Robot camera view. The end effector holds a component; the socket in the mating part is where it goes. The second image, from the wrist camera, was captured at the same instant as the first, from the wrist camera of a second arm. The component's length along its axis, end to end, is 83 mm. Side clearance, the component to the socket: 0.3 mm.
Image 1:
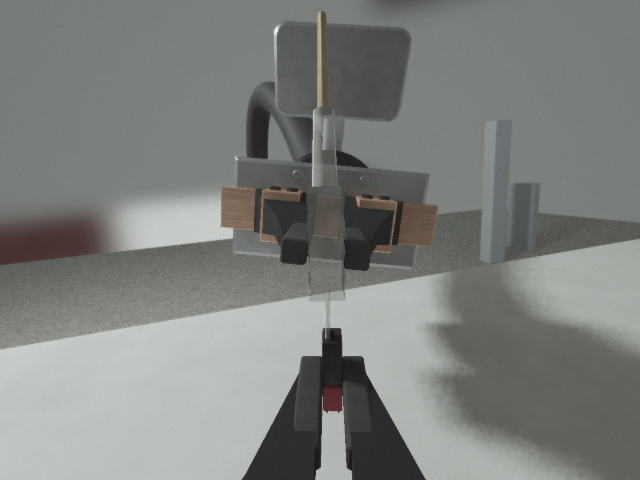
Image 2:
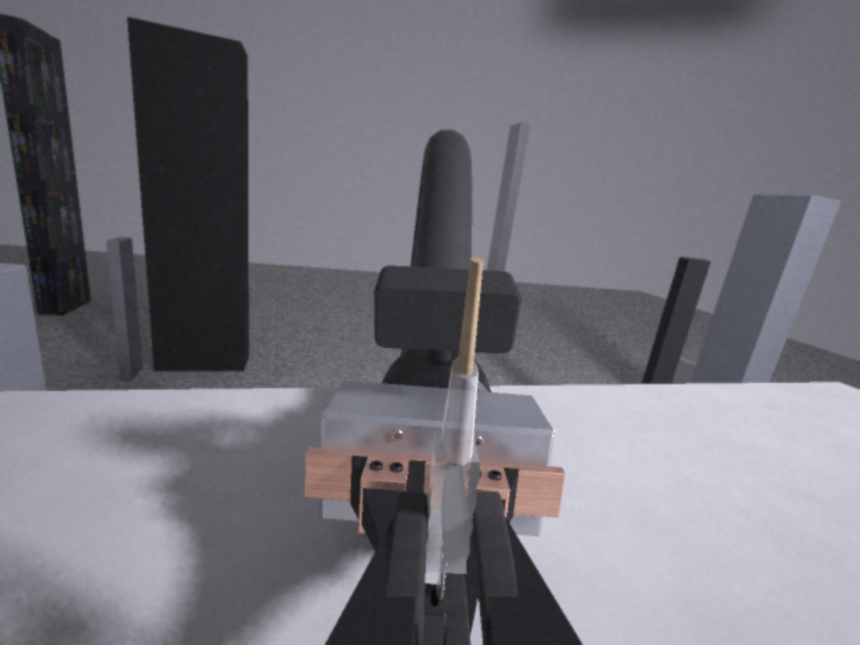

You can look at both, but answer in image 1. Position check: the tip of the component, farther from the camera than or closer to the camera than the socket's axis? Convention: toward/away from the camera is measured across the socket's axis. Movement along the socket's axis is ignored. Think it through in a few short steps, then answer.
Image 1: tip at [327, 336], socket at [331, 334]
Image 2: tip at [439, 592], socket at [434, 597]
Let g be the gap along the axis, d the offset away from image 1's camera, and s the offset to the right in image 1
s ≈ -1.3 mm
In image 1 it looks -0.5 mm out along the axis: 0.87 g + 0.5 d = -0.5
In image 2 it looks 1.3 mm out along the axis: 0.64 g - 0.76 d - 0.06 s = 1.3
Solving: g = 0.2 mm, d = -1.4 mm
Answer: Closer

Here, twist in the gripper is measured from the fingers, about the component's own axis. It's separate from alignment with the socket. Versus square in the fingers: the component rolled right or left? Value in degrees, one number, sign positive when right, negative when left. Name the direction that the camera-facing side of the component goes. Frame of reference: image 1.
2

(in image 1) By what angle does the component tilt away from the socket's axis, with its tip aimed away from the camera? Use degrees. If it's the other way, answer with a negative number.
-3

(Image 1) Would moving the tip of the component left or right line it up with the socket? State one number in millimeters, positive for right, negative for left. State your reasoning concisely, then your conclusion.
Tip at [327, 336], socket at [331, 334]
Gap along the axis ≈ 0.2 mm
Pushed straight in, it lands at [327, 336]
Its miss has a component of 4.5 px left
Scale that way ≈ 3.42 px/mm
Offset = 4.5 / 3.42 = 1.3 mm
Answer: 1.3
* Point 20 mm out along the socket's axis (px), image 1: [331, 269]
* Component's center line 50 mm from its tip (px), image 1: [324, 158]
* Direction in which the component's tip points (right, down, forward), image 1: [0.02, 0.99, 0.17]
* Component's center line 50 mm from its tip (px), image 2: [459, 418]
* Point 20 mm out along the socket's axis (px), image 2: [441, 531]
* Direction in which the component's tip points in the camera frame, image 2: [-0.07, 0.94, 0.32]
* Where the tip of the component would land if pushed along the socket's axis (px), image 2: [439, 592]

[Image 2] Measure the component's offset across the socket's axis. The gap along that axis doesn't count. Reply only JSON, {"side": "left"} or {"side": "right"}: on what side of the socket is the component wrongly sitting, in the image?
{"side": "right"}

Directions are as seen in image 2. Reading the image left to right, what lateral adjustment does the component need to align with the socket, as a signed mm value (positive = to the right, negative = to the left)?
-1.2 mm
